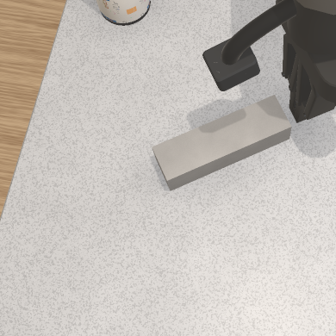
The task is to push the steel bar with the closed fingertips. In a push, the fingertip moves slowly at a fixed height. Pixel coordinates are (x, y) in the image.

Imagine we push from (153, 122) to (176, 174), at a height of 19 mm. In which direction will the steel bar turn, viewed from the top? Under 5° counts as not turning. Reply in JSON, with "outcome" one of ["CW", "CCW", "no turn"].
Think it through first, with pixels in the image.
In the image, it goes mostly down.
The center of mass is at (222, 142).
The push's line passes left of the center of mass.
Pushing down, left of the center of mass, turns it counterclockwise.
Answer: {"outcome": "CCW"}
